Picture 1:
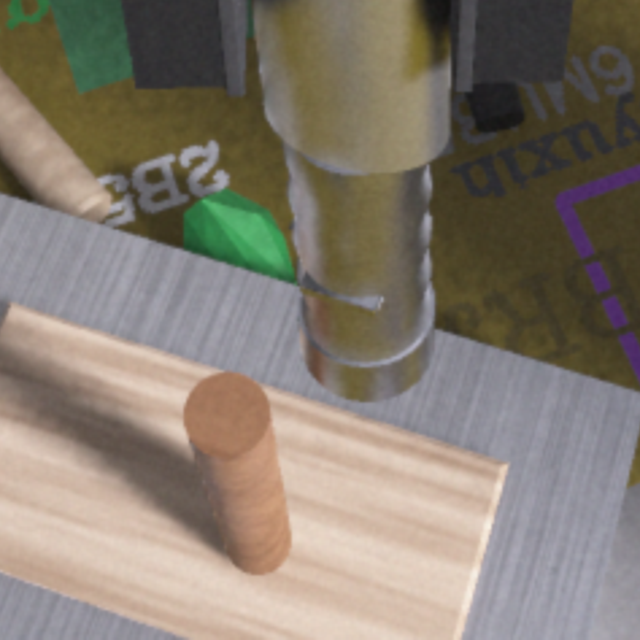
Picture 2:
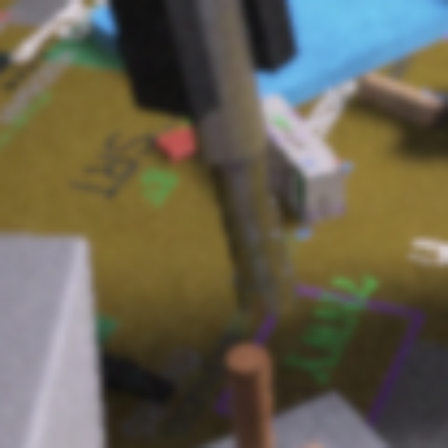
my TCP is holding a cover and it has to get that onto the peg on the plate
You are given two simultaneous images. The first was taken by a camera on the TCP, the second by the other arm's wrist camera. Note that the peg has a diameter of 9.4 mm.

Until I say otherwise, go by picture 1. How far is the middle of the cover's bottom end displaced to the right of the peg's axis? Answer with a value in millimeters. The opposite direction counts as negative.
16.0
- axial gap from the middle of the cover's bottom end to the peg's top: 3.7 mm
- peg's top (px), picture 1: (226, 414)
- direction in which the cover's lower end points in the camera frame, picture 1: [0.05, 0.65, 0.76]
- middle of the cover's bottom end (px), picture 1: (367, 341)
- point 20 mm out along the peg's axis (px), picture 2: (242, 290)
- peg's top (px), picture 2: (247, 358)
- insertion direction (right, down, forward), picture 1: [0.02, 0.51, 0.86]
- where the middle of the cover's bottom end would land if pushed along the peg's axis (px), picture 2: (269, 313)
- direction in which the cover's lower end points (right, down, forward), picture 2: [0.20, 0.83, 0.52]
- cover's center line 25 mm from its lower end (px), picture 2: (248, 211)
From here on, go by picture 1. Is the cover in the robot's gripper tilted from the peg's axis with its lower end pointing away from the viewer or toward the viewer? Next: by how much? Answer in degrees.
10° toward
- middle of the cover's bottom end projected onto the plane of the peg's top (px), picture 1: (367, 352)
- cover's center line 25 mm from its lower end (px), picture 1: (361, 215)
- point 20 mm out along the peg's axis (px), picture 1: (211, 355)
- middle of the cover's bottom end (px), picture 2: (268, 301)
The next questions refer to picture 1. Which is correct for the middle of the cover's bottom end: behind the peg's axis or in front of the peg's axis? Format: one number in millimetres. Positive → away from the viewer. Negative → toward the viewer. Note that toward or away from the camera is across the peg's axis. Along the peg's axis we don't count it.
4.9
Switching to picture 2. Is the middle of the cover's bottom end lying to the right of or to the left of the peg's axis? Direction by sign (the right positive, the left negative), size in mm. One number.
5.8
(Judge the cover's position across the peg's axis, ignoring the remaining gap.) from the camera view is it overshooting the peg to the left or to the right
to the right
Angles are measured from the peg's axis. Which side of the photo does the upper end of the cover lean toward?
The left.
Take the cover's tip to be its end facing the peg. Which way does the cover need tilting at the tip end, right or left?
Left
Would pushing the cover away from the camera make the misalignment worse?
Yes
